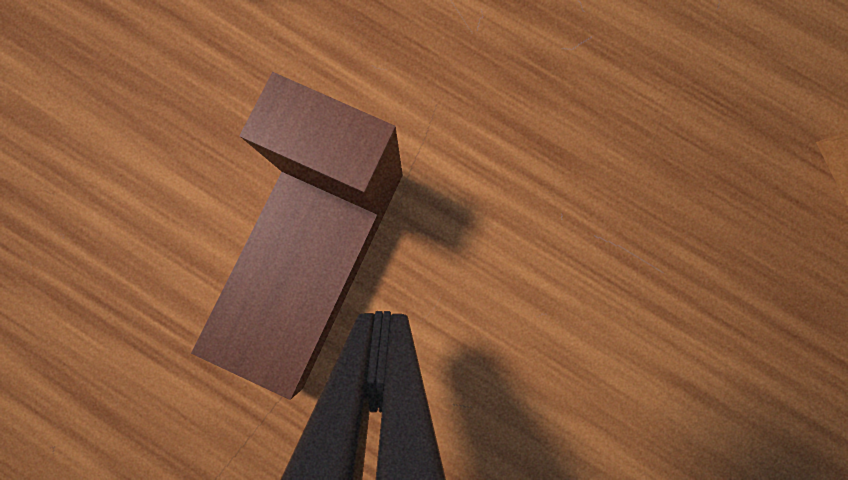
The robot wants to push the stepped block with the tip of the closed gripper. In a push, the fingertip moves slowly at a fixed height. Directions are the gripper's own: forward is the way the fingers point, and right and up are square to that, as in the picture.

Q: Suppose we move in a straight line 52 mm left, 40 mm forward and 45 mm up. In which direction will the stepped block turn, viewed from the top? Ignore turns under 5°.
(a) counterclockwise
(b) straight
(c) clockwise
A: b

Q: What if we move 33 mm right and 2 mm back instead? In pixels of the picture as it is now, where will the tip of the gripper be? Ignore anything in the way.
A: (499, 332)
